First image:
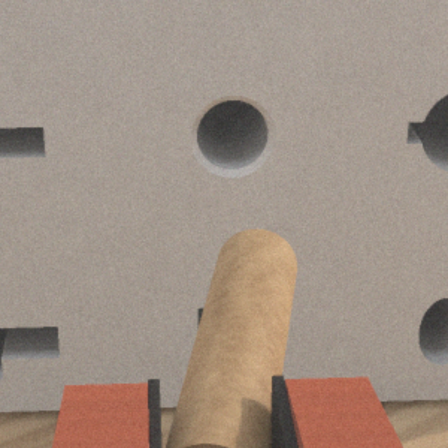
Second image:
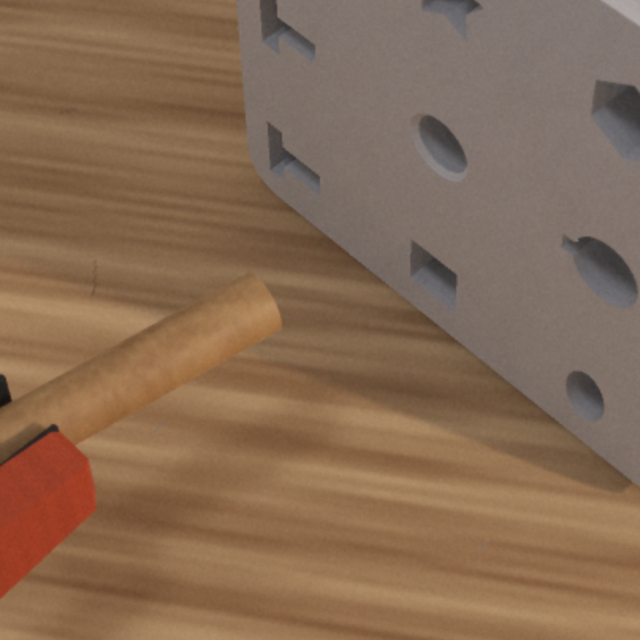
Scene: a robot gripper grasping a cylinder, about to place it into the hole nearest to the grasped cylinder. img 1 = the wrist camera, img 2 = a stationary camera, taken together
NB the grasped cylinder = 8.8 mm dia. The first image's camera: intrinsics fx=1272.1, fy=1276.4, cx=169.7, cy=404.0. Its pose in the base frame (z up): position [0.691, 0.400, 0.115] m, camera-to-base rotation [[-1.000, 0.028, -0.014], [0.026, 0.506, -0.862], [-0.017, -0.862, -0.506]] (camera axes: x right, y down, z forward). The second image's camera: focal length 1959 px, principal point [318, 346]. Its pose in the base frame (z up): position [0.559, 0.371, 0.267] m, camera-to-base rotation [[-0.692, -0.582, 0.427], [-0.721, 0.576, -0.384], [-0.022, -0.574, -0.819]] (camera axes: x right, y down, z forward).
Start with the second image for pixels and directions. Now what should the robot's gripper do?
Swing the cylinder's tail end 8.4 degrees down in the image and 5.2 degrees closer to the camera, pivoting on its tip. Shift the cylinder 0.002 m up in the image and 0.003 m closer to the camera. Then push it straight in.
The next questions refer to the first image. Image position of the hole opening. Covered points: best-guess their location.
[232, 137]
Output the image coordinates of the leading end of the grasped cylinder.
[257, 266]
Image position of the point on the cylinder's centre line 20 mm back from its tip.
[238, 352]
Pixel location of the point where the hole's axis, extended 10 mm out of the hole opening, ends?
[238, 163]
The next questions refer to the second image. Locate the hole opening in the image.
[438, 147]
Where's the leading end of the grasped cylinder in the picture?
[263, 301]
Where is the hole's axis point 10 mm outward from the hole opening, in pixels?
[387, 187]
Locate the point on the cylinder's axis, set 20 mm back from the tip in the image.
[135, 372]
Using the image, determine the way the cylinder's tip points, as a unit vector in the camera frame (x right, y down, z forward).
[0.83, -0.47, 0.30]
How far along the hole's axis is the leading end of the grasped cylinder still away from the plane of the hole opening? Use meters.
0.034 m
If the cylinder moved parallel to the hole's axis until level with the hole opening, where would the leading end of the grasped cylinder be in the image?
[439, 164]
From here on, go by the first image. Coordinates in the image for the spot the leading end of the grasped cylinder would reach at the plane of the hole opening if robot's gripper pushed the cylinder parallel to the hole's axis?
[235, 161]
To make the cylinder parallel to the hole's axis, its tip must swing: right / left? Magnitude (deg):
9.7 degrees left
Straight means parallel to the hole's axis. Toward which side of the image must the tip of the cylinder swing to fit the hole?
Left
